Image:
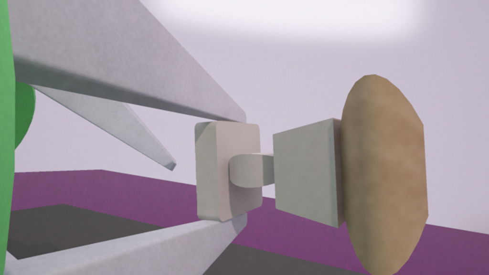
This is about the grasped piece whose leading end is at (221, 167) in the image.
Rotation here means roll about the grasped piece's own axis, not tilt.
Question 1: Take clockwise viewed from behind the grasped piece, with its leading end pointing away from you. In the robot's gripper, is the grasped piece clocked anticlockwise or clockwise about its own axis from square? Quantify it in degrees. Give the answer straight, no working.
4° anticlockwise
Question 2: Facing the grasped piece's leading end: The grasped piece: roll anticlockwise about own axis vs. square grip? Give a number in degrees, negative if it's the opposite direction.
-4
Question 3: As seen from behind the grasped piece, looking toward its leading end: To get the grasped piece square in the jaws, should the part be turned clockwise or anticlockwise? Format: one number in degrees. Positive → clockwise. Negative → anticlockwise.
4
